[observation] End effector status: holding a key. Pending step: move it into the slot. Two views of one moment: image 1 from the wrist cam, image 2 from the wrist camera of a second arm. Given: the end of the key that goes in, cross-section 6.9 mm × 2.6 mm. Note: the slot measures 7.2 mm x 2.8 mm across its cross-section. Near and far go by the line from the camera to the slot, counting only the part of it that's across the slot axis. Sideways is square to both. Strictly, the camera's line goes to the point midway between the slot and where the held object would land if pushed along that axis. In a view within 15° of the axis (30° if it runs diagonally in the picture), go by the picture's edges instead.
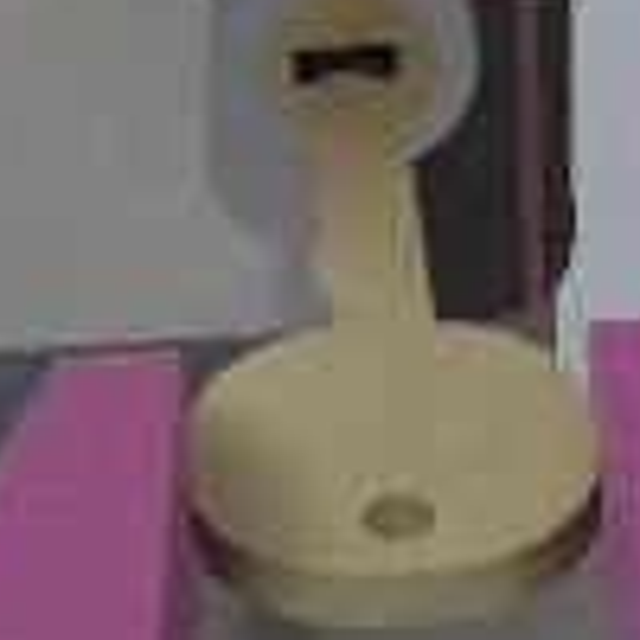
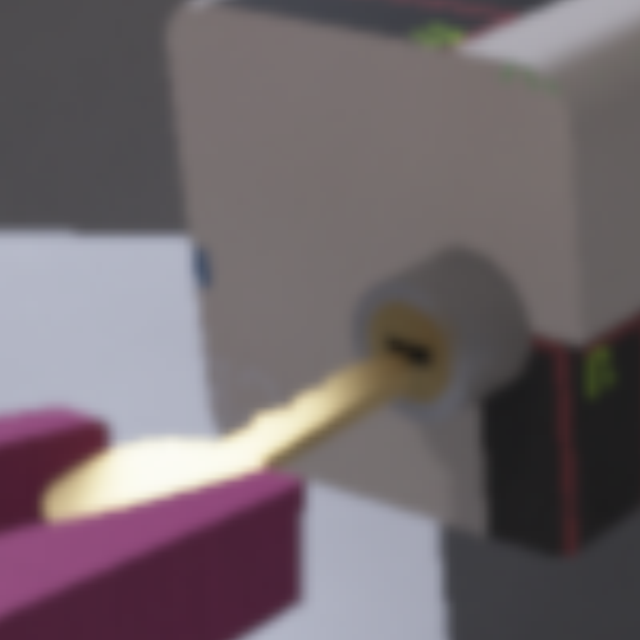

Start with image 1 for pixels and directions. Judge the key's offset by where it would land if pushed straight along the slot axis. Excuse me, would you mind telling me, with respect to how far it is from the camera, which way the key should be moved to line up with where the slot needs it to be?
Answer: Nearer the camera

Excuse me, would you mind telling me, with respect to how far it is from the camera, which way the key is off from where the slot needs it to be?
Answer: Too far from the camera
